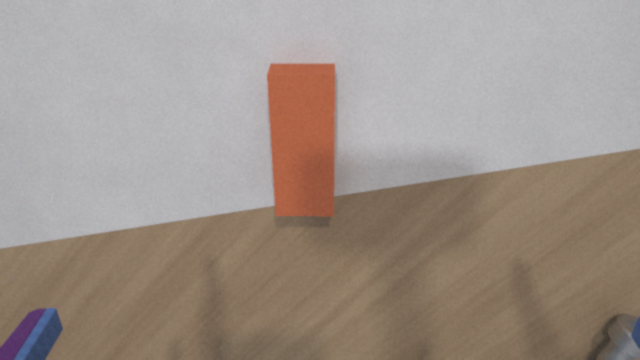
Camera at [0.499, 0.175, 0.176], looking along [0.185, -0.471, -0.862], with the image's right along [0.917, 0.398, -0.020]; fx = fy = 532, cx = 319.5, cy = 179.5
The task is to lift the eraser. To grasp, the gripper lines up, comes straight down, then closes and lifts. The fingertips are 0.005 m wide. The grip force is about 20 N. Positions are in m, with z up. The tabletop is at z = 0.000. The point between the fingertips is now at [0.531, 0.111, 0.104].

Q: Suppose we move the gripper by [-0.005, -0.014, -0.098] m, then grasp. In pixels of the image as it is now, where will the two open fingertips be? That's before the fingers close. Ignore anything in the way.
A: [160, 138] and [458, 140]

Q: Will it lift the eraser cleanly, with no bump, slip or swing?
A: Yes
